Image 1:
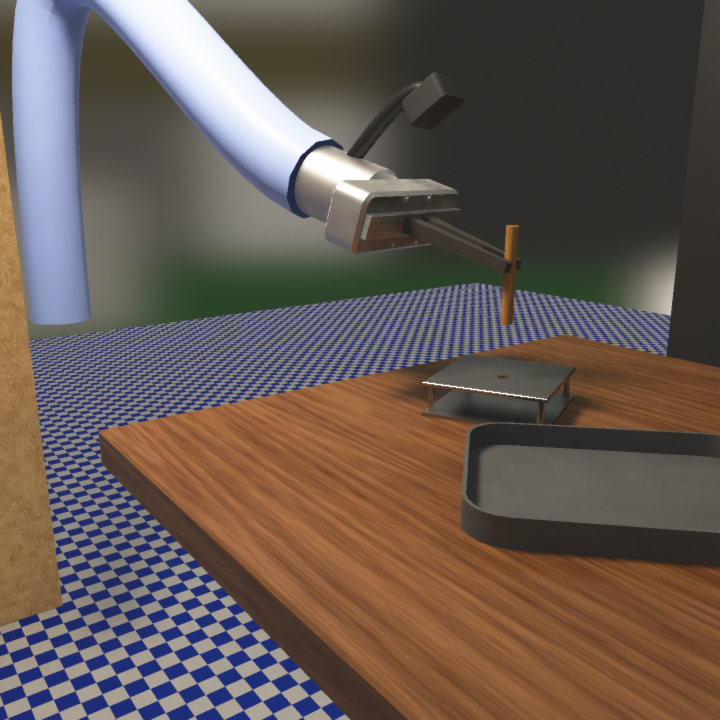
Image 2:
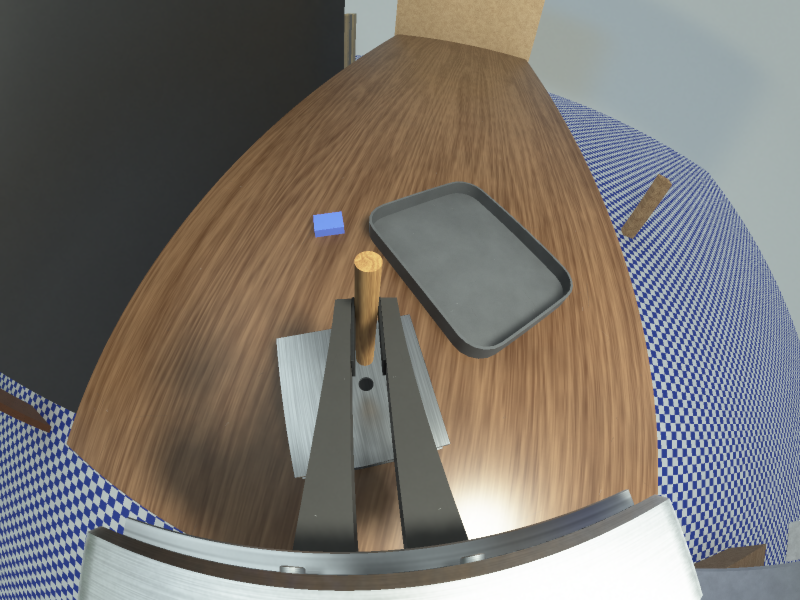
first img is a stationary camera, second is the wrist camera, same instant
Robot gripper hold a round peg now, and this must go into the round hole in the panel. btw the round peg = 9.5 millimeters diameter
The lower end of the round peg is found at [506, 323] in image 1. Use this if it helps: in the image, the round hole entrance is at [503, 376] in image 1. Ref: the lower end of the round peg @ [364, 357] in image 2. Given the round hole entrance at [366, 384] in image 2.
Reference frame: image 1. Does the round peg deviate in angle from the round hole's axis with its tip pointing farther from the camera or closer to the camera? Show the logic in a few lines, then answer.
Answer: If it were straight, the round peg would be seen about 78° from end-on
It's seen about 76° from end-on
Its top leans 78 - 76 = 2° closer to the camera, so its tip points farther from the camera
=> Farther
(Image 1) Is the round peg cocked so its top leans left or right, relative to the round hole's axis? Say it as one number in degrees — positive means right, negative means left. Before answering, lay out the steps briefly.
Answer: Tip at [506, 323]
50 mm back along its center line: [510, 260]
If it were straight, that would be at [509, 260]
The difference has a component of 0.9 px right
At about 1.32 px/mm, that's 0.9 / 1.32 = 0.7 mm
Its top leans asin(0.7 / 50) = 1° that way, so its tip points left
=> 1
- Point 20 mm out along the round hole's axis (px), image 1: [504, 352]
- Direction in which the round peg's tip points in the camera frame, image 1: [0.00, 0.95, 0.30]
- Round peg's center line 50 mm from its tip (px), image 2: [366, 305]
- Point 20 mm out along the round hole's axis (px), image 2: [365, 373]
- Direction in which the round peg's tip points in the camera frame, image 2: [-0.11, 0.57, 0.81]
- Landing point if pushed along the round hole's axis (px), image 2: [366, 383]
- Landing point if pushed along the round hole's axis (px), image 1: [503, 377]
